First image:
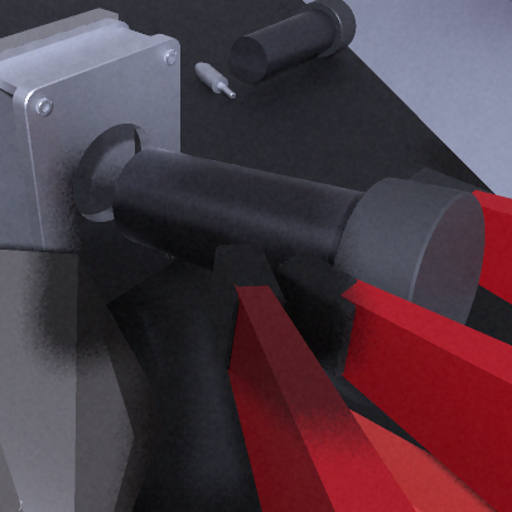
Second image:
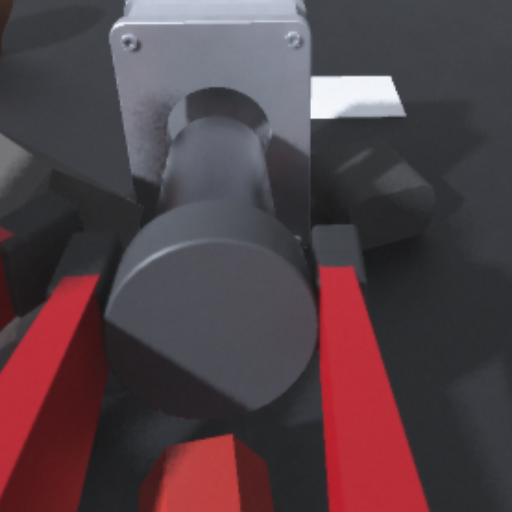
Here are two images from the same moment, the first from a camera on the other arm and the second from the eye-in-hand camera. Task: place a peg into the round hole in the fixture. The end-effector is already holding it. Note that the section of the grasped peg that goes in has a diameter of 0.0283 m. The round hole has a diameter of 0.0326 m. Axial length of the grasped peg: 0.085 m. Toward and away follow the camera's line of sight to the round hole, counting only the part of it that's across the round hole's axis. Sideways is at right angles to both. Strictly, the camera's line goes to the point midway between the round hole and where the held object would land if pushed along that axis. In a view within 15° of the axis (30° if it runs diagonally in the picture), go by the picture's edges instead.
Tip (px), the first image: (148, 195)
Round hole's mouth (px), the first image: (115, 173)
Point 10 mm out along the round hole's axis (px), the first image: (137, 186)
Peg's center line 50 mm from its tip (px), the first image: (296, 238)
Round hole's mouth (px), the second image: (218, 134)
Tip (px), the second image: (217, 161)
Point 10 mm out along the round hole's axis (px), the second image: (217, 150)
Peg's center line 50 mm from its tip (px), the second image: (215, 240)
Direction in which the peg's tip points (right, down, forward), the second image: [-0.17, -0.34, 0.93]
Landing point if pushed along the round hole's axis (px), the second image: (219, 137)
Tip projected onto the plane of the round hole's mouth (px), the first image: (115, 177)

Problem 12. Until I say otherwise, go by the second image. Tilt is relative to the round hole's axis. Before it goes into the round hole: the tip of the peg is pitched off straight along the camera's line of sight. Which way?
Away from the lens

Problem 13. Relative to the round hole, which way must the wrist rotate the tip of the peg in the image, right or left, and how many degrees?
Right, 2 degrees

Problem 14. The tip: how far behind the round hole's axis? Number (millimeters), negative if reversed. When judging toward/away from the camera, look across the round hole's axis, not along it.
1.2

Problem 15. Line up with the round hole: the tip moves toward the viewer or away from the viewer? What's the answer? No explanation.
Toward
